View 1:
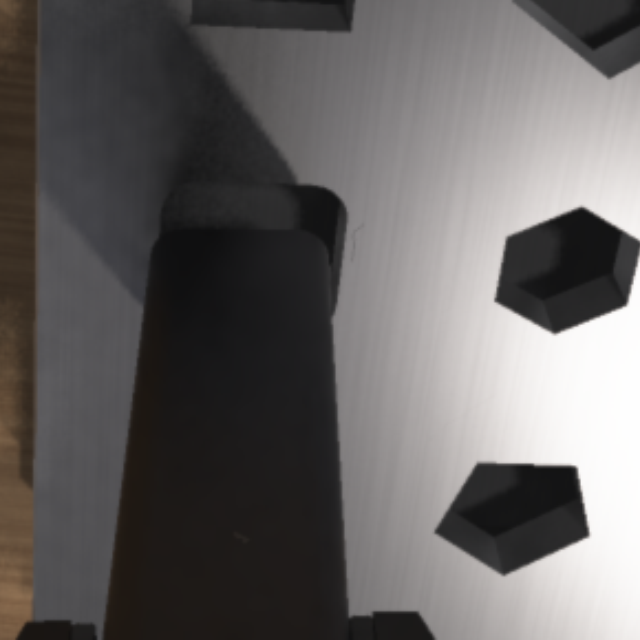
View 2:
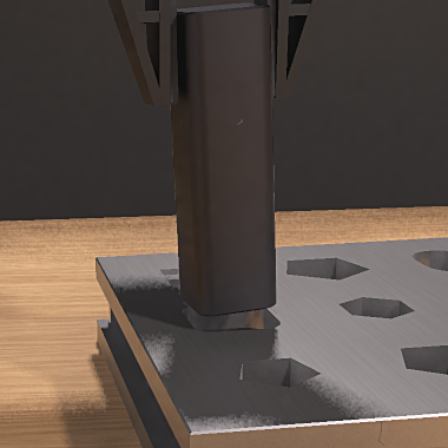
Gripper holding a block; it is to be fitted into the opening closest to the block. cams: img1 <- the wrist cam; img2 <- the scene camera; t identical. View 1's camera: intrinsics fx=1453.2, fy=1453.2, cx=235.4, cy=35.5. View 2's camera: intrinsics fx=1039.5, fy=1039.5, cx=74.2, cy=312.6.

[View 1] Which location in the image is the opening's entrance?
[250, 260]
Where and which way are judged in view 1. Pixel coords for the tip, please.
[239, 298]
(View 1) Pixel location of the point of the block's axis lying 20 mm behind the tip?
[235, 427]
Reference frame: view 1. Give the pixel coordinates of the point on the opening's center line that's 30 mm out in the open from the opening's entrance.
[264, 452]
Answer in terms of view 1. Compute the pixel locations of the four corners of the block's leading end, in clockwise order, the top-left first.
[153, 229], [324, 230], [321, 363], [160, 362]
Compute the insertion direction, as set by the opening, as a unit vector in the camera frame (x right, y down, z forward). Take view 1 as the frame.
[-0.03, -0.46, 0.89]
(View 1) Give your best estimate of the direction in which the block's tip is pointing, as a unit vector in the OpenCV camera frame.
[0.02, -0.47, 0.88]
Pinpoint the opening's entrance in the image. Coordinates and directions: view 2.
[230, 316]
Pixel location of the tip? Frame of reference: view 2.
[227, 301]
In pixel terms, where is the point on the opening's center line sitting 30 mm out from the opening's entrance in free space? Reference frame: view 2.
[232, 191]
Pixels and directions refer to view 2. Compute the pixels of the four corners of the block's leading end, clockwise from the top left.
[179, 295], [250, 285], [278, 307], [202, 318]
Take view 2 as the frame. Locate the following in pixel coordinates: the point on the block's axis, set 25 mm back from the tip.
[223, 196]
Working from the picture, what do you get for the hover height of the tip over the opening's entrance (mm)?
4.5
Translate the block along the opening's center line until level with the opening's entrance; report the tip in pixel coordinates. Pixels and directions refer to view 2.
[227, 319]
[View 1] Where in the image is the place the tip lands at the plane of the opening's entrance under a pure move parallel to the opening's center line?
[238, 273]
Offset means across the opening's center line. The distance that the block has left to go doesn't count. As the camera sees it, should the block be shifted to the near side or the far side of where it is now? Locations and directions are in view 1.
the near side
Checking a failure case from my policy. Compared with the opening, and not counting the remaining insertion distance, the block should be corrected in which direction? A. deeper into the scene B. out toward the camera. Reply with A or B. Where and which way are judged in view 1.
B
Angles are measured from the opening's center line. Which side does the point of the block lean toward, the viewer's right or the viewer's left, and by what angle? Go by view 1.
The viewer's right, 3°
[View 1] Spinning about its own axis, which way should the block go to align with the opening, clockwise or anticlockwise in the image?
It should go clockwise.
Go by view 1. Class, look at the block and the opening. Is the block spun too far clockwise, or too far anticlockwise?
anticlockwise
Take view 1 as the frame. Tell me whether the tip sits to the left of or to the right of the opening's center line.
Left
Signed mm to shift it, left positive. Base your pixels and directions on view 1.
-1.4 mm
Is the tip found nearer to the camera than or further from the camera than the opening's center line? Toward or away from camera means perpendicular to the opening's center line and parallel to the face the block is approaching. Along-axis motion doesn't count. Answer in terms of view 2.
Nearer
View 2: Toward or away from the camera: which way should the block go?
Away from the camera
